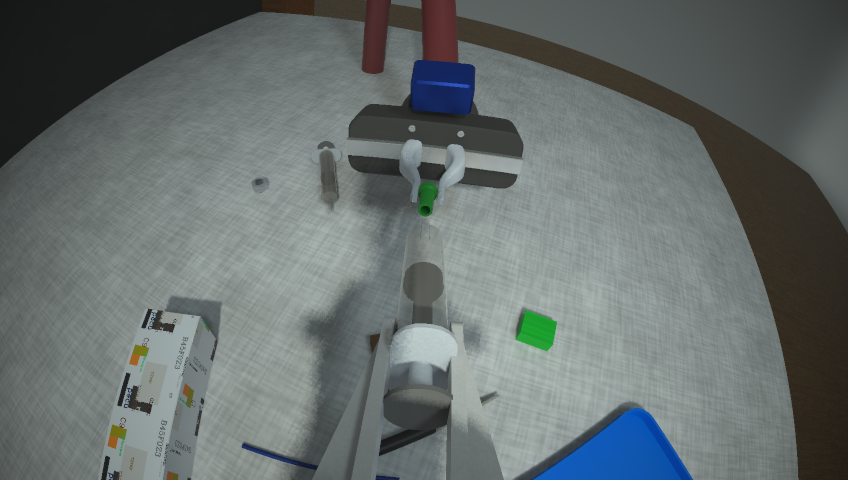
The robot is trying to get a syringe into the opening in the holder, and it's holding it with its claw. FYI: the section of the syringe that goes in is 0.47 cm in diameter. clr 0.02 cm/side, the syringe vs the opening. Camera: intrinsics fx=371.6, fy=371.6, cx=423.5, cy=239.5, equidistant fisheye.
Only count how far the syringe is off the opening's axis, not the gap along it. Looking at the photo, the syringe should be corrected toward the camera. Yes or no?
Yes
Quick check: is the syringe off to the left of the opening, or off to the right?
It's off to the right.
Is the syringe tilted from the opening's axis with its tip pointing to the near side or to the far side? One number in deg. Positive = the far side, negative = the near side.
4
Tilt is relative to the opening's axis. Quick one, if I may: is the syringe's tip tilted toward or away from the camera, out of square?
Away
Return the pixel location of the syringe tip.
(425, 221)
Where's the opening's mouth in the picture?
(425, 210)
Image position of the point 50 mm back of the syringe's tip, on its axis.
(423, 281)
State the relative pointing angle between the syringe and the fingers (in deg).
3°
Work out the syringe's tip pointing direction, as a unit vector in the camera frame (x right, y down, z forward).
[0.02, -0.50, 0.87]
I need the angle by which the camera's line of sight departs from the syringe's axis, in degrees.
27°
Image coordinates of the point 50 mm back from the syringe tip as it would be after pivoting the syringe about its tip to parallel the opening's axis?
(416, 288)
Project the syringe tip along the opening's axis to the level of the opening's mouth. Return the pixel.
(426, 213)
